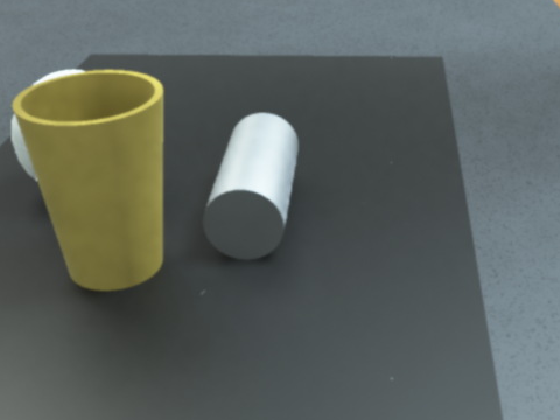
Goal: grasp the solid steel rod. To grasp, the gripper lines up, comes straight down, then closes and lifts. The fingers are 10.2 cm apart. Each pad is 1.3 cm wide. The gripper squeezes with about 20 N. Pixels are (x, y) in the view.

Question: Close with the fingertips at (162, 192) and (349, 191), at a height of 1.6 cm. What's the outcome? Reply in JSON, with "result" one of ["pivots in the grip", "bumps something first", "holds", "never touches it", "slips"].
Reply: {"result": "holds"}
